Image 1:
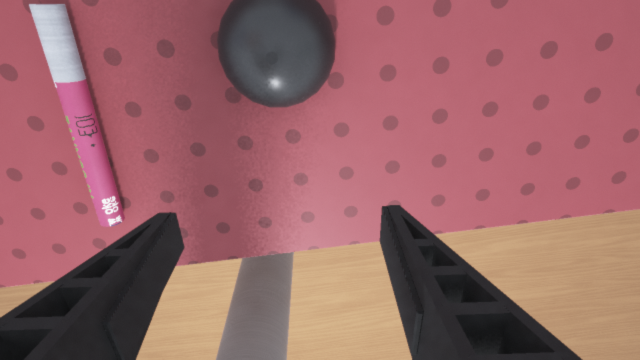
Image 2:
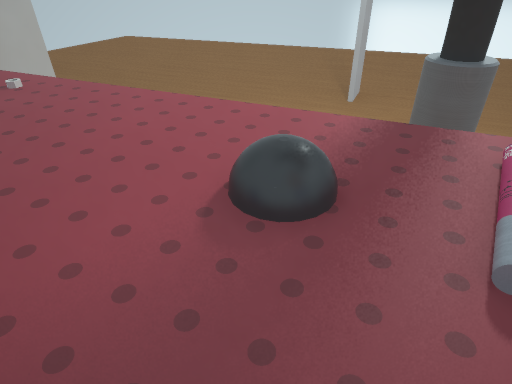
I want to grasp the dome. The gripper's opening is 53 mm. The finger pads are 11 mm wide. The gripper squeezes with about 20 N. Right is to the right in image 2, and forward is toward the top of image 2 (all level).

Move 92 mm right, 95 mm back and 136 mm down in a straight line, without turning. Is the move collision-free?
Yes.
